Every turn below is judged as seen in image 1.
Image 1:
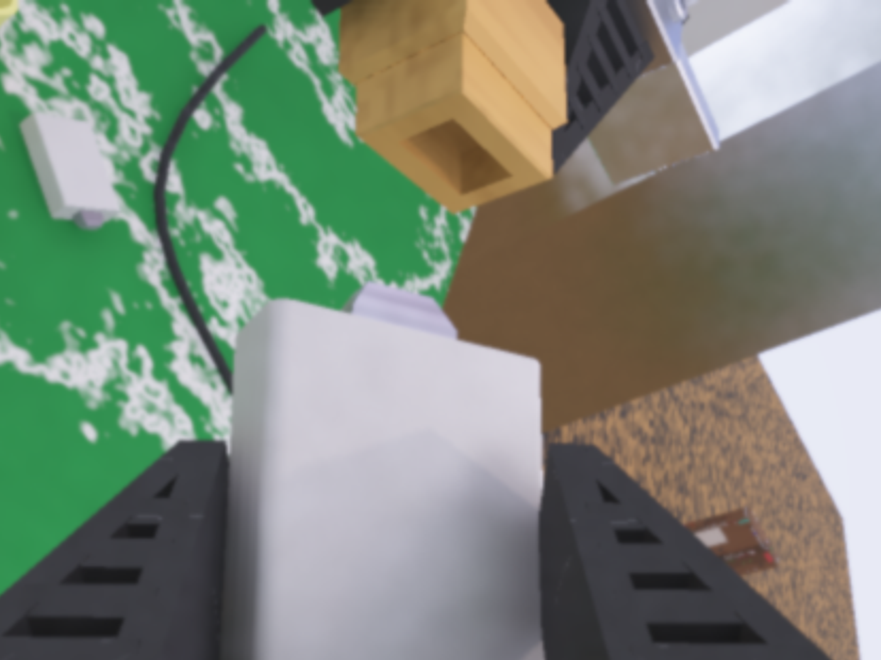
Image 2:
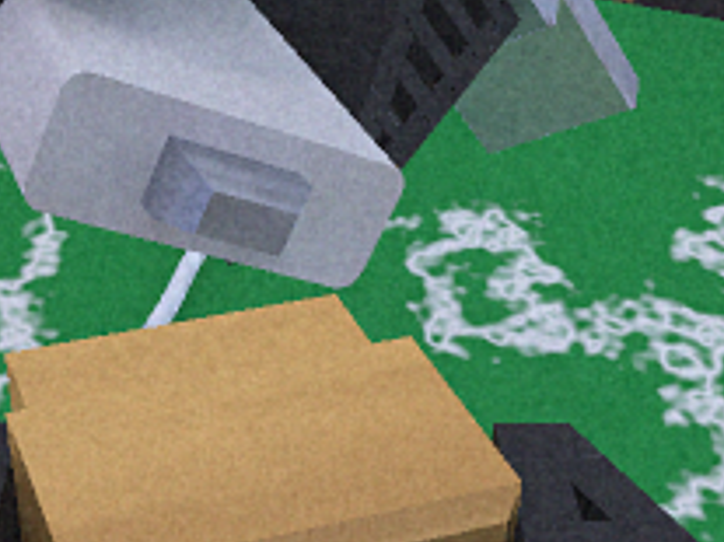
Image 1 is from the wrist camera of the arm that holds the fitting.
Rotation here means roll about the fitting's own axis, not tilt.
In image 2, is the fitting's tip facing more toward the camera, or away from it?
toward
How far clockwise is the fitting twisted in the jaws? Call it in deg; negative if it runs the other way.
28.5
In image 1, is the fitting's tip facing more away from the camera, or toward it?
away
